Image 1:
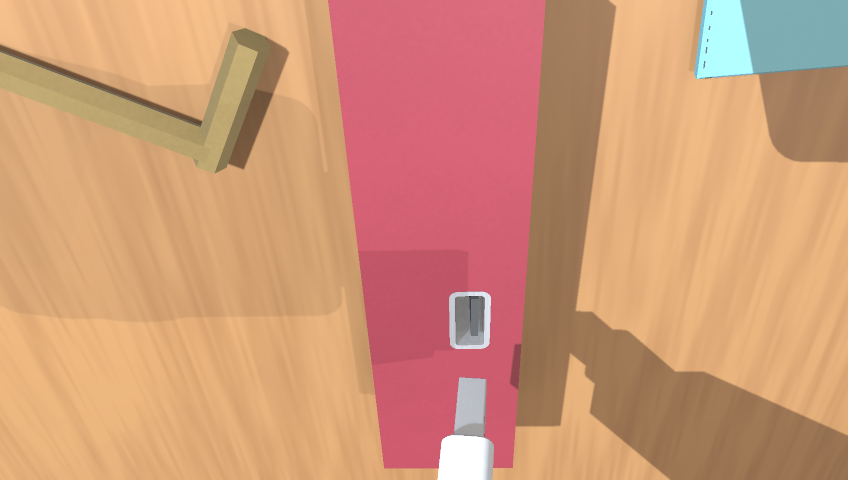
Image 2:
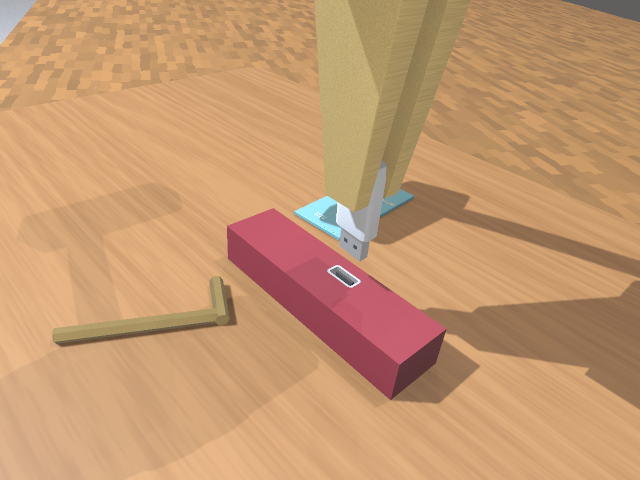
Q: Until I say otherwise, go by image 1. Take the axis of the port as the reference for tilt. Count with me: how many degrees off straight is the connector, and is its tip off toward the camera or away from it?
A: 3 degrees, toward the camera.
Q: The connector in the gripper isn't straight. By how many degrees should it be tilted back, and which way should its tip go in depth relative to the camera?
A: 3°, tip away from the camera
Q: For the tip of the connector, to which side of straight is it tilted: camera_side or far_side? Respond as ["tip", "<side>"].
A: ["tip", "camera_side"]
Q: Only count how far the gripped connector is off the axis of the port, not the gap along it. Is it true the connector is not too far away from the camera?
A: No
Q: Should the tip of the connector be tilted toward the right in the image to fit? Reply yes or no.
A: no
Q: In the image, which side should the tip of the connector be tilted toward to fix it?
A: Left
